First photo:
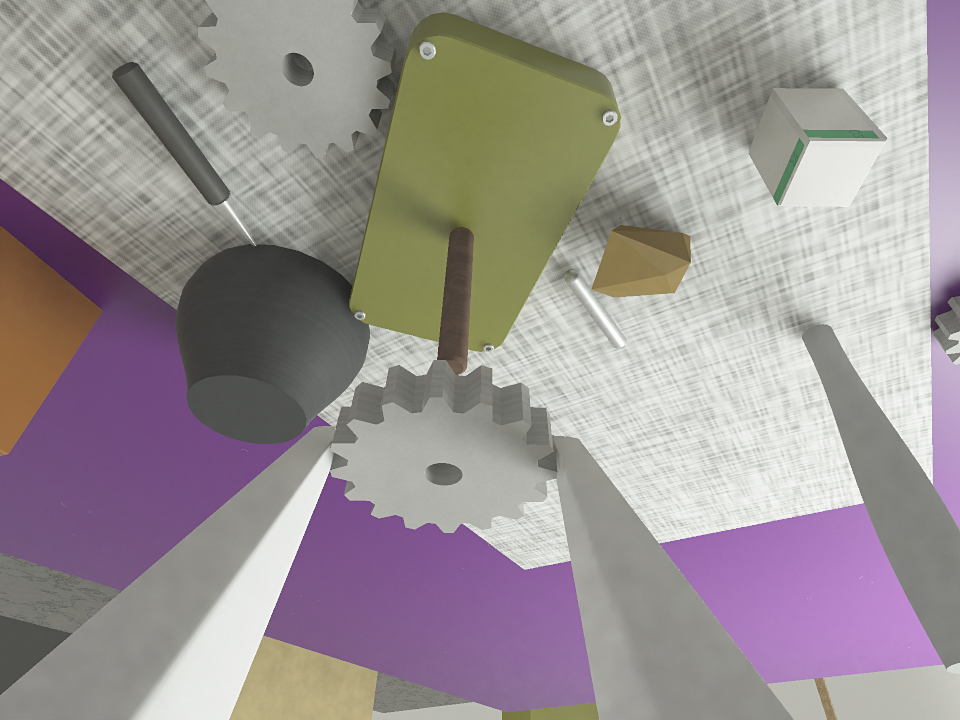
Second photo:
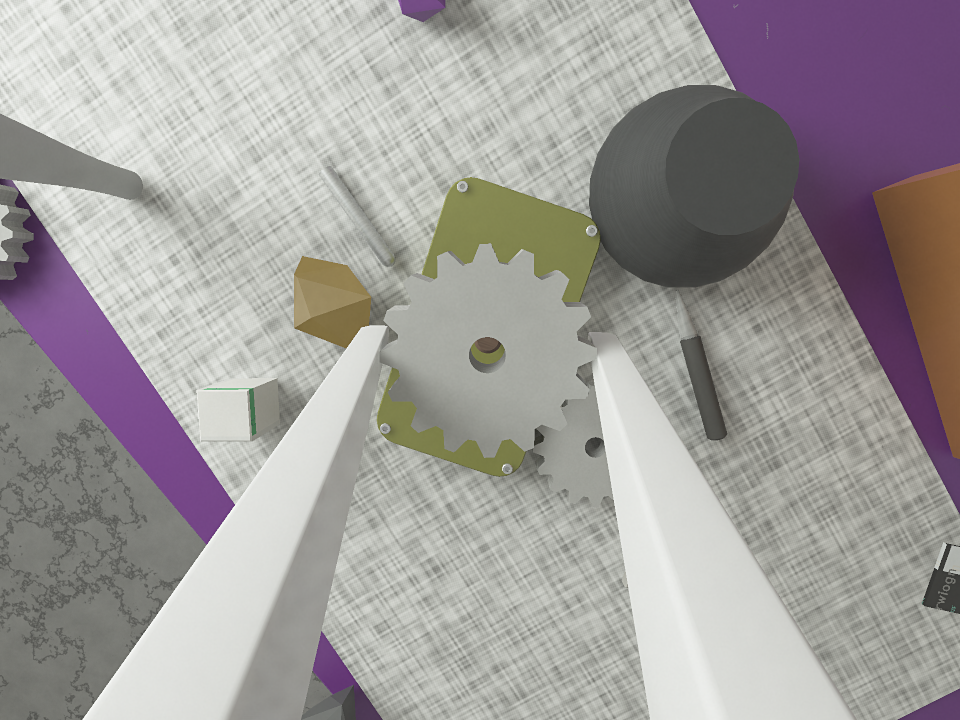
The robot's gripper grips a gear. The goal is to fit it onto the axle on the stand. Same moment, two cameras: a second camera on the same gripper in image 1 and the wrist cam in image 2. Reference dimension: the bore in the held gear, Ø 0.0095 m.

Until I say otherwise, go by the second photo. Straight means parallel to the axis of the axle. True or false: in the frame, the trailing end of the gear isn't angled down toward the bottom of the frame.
False
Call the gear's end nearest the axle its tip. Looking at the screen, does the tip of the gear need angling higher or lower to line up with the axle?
Lower
